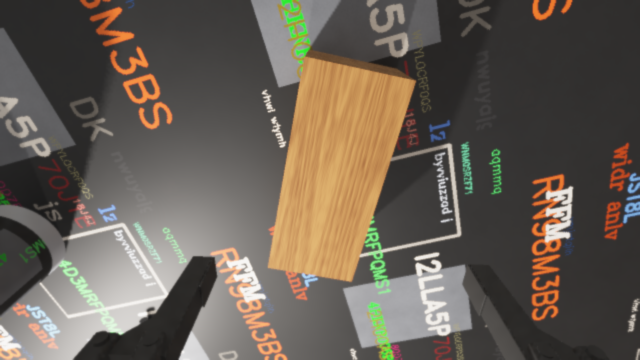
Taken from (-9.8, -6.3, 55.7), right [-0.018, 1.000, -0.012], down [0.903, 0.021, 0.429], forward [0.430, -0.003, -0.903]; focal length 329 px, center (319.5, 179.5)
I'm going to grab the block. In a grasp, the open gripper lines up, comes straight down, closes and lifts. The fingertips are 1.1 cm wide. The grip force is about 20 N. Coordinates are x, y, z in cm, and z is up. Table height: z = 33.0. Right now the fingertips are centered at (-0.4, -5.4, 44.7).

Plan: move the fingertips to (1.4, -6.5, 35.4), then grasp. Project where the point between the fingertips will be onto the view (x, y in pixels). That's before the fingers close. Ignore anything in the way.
(318, 200)

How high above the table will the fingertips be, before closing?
2.4 cm

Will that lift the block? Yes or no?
Yes
